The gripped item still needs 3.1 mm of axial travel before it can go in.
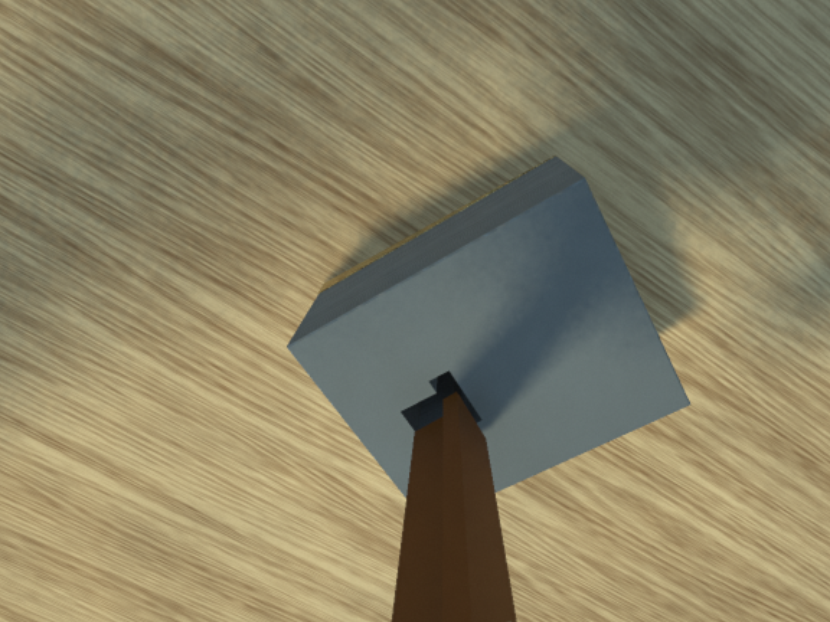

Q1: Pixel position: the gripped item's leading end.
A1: [446, 429]
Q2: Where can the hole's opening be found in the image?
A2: [437, 410]
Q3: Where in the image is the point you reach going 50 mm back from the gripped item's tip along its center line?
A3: [447, 538]
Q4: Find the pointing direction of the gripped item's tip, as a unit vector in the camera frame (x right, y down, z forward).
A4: [-0.01, -0.27, 0.96]
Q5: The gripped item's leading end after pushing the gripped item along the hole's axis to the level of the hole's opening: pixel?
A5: [446, 422]
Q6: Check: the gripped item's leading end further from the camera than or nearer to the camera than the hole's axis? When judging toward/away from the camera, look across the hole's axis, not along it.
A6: Further
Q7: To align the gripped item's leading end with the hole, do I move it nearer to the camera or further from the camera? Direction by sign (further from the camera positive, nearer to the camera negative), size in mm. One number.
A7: -4.0
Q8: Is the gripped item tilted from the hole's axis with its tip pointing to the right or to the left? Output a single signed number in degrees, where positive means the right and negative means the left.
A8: 0
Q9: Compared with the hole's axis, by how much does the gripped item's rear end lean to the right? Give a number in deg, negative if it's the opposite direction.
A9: 0
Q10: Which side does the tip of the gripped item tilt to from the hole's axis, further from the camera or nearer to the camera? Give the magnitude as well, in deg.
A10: Further, 10°
